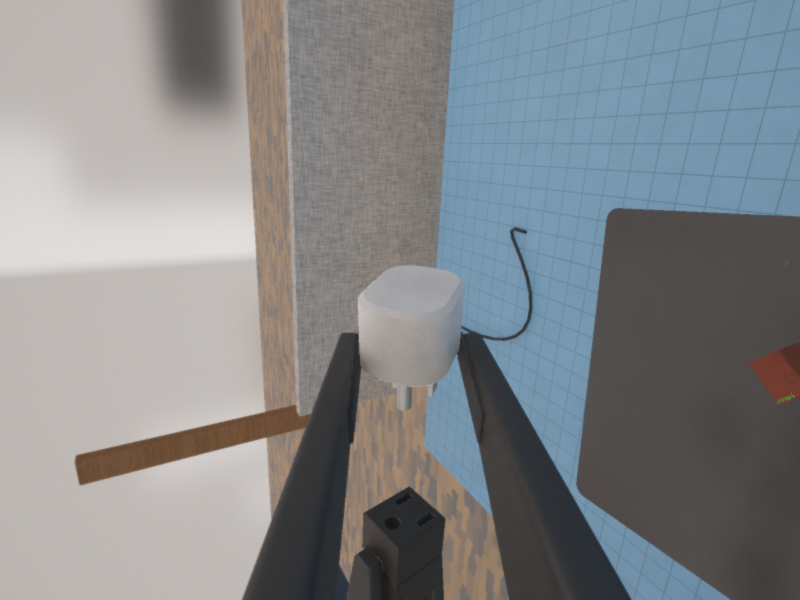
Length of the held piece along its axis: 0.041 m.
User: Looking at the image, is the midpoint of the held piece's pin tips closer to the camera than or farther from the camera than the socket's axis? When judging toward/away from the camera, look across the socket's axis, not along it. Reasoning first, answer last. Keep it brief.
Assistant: Tip at [410, 396], socket at [404, 514]
Gap along the axis ≈ 53.3 mm
Pushed straight in, it lands at [402, 519]
Its miss has a component of 4.4 px closer to the camera
Scale that way ≈ 2.08 px/mm
Offset = 4.4 / 2.08 = 2.1 mm
Answer: Closer
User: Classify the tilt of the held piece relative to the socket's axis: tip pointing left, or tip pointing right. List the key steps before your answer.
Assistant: Tip at [410, 396]
30 mm back along its center line: [412, 318]
If it were straight, that would be at [415, 313]
The difference has a component of 2.8 px left
At about 3.21 px/mm, that's 2.8 / 3.21 = 0.9 mm
Its tail end leans asin(0.9 / 30) = 2° that way, so its tip points right
Answer: Right
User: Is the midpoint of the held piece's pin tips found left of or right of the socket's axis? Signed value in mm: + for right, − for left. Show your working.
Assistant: Tip at [410, 396], socket at [404, 514]
Gap along the axis ≈ 53.3 mm
Pushed straight in, it lands at [402, 519]
Its miss has a component of 2.2 px left
Scale that way ≈ 2.64 px/mm
Offset = 2.2 / 2.64 = 0.8 mm
Answer: -0.8
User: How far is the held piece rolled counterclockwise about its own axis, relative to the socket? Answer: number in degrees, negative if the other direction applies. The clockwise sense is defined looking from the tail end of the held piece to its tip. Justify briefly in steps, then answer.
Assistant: Across its tip, its midline runs from [390, 391] to [430, 401]
Matched to the socket, that would run from [396, 386] to [424, 407]
So it's rolled about 30° counterclockwise
Answer: 30
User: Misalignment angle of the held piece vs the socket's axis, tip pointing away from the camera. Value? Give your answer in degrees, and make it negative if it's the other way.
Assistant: 7
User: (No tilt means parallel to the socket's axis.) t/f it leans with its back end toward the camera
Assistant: true
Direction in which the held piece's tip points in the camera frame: [-0.01, 0.90, 0.44]
